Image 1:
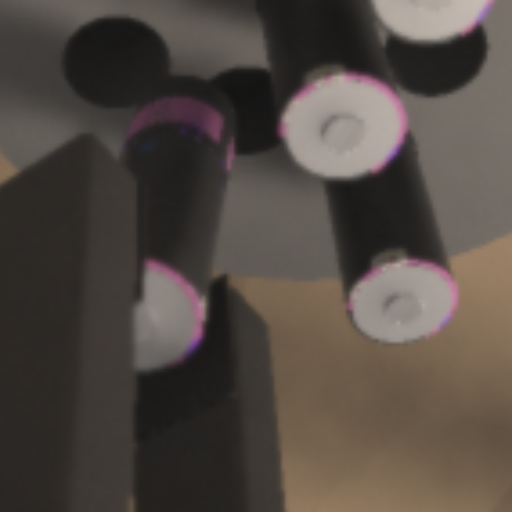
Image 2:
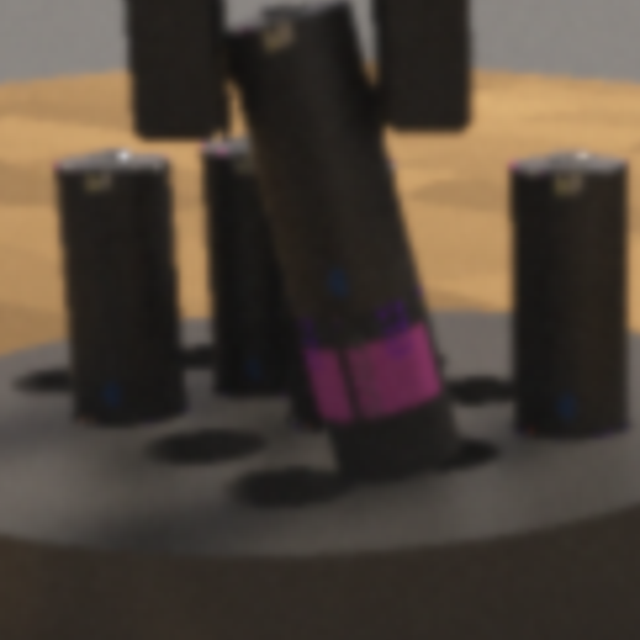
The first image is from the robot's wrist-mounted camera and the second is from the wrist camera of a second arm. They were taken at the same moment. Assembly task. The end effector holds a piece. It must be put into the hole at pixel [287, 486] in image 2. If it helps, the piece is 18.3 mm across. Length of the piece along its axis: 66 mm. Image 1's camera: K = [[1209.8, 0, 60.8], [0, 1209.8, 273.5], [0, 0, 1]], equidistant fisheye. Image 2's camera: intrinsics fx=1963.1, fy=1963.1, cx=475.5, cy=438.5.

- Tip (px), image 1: [186, 121]
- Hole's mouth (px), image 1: [116, 63]
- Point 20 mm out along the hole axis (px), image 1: [114, 126]
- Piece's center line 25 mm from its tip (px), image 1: [169, 183]
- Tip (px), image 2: [400, 461]
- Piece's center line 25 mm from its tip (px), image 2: [357, 297]
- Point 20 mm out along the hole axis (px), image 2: [281, 349]
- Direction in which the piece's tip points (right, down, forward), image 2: [0.23, 0.92, 0.31]
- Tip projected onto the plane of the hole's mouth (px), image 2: [400, 474]
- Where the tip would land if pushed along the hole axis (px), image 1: [185, 115]
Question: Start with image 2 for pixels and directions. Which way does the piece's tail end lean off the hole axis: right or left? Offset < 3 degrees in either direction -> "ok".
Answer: Left
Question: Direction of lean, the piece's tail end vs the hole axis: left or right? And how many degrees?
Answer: 12 degrees left
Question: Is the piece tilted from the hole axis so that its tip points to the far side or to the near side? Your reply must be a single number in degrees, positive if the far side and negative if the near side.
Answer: 1
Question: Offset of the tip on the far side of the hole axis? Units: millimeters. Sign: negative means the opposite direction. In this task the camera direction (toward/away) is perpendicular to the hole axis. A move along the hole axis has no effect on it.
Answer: 3.6
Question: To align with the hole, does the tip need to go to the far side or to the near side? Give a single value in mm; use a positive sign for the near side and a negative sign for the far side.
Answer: 3.6
